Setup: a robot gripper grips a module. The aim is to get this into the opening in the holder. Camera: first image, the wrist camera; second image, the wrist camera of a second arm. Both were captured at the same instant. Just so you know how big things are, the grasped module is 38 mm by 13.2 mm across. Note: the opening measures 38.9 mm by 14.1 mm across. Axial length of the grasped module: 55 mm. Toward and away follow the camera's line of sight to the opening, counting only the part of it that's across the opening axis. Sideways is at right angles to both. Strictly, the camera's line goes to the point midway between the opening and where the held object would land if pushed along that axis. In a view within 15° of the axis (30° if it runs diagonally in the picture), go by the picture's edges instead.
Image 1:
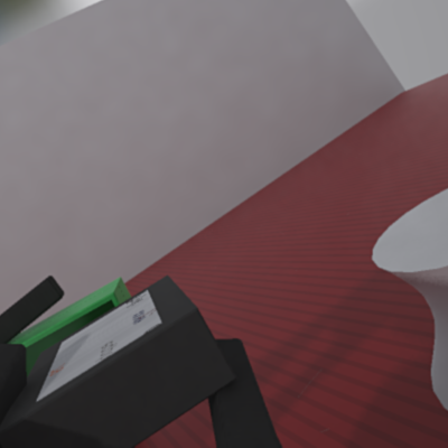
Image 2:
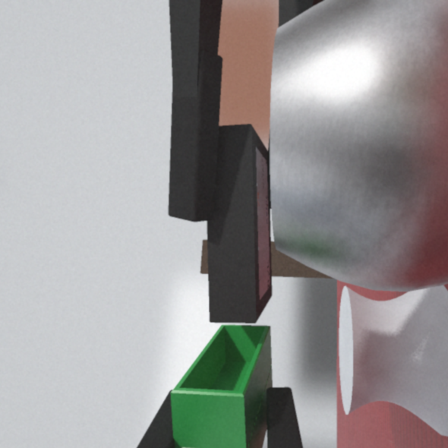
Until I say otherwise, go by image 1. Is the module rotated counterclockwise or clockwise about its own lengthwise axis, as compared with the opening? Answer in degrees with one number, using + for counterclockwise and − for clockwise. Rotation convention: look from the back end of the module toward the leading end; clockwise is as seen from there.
1.4
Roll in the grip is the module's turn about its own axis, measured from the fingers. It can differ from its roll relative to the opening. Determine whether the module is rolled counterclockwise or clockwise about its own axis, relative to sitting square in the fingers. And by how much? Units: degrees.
28.7° counterclockwise
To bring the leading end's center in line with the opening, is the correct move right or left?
left
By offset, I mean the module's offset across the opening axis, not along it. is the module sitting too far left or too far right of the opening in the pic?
too far right
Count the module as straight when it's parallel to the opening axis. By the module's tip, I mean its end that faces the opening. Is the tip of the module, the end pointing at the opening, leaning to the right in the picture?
No
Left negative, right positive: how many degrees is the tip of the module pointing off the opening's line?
-3.0°
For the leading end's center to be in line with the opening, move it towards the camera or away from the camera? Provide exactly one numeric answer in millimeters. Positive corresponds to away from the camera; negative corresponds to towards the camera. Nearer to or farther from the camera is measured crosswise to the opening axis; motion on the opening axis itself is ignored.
13.9
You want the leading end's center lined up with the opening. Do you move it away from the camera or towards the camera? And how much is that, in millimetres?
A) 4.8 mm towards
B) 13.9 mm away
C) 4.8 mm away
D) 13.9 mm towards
B
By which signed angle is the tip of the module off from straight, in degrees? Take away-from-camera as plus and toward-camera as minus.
+4.5°
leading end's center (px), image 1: (118, 335)
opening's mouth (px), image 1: (60, 358)
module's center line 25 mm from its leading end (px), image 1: (118, 359)
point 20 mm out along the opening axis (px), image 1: (45, 384)
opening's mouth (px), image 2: (229, 351)
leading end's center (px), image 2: (245, 307)
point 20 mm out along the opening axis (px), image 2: (226, 282)
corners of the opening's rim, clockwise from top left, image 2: (224, 325), (265, 326), (238, 391), (179, 387)
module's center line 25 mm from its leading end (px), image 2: (243, 231)
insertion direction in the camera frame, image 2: [0.03, 0.99, 0.10]
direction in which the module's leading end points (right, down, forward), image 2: [0.02, 1.00, 0.00]
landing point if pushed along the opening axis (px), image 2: (246, 328)
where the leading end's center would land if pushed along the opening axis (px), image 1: (120, 328)
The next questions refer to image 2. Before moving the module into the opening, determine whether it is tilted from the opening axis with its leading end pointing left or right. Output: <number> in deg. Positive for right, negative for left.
-1.1
